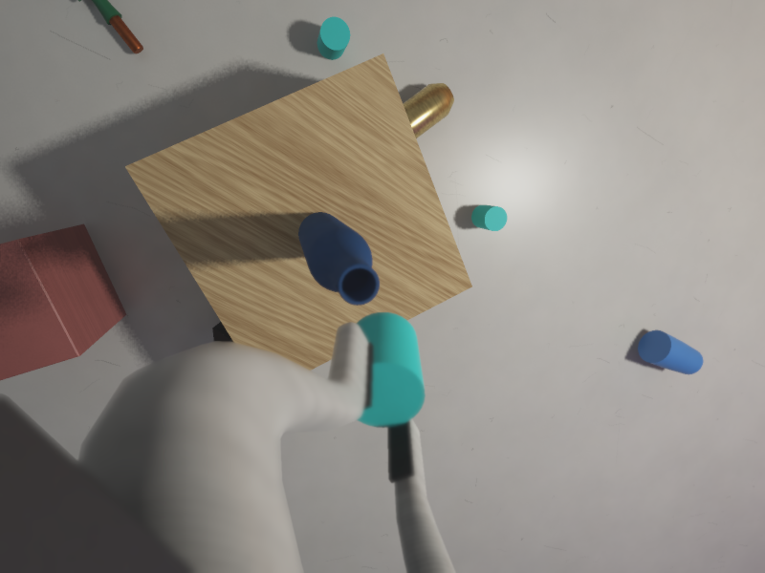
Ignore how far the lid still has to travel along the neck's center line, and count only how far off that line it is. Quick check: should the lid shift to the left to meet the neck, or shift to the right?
It should shift to the left.
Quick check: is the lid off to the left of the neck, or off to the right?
It's off to the right.
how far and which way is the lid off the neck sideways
4 mm right
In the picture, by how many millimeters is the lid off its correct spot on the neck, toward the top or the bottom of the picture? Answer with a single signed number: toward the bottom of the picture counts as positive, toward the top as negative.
+12 mm
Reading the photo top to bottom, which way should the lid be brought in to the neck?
Toward the top
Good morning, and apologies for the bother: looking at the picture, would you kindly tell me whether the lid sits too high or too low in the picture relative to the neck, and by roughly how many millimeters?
Too low, by 12 mm
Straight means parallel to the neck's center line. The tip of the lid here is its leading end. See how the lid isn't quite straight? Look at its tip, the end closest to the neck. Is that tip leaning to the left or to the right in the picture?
Right
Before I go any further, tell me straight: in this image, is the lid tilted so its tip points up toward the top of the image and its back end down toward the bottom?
Yes
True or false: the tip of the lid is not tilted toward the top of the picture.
False
